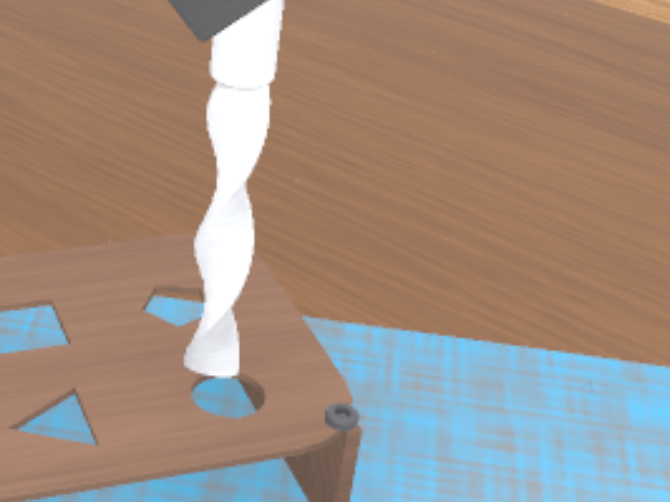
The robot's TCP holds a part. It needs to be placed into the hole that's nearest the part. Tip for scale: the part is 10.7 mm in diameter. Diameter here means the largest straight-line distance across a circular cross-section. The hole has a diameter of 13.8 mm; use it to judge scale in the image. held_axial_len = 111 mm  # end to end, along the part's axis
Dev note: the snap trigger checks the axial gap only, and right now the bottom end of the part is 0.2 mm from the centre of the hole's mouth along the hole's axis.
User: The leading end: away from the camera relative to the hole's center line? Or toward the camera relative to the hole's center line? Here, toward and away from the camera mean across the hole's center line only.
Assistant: Away
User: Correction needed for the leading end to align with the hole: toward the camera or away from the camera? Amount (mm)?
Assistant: Toward, 7.0 mm
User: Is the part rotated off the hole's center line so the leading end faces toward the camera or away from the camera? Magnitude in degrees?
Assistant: Away, 0.7 degrees
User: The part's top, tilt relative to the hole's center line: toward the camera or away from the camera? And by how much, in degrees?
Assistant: Toward, 0.7 degrees
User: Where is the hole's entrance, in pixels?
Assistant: (228, 393)
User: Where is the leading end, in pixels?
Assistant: (210, 367)
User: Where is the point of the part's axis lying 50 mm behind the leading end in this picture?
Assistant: (235, 138)
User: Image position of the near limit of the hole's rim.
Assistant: (226, 417)
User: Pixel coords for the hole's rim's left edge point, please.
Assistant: (191, 389)
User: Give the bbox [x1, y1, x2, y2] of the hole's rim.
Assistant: [191, 371, 265, 417]
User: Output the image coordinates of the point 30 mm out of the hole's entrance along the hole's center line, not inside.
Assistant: (242, 259)
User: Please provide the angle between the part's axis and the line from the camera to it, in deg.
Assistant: 51.8 degrees
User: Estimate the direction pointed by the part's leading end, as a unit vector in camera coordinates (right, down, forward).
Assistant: [-0.02, 0.81, 0.59]
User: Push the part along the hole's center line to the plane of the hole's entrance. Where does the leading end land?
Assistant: (210, 368)
